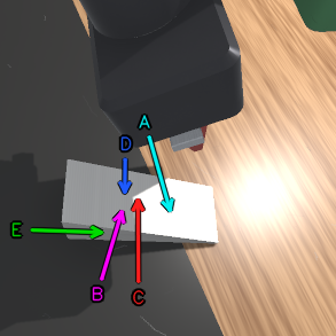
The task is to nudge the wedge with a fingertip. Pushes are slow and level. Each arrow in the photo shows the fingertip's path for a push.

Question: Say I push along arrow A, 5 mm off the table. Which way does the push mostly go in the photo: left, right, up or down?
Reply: down

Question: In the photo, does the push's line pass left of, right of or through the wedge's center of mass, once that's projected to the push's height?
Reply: Right of it

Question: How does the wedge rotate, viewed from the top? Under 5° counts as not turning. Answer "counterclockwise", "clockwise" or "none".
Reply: clockwise
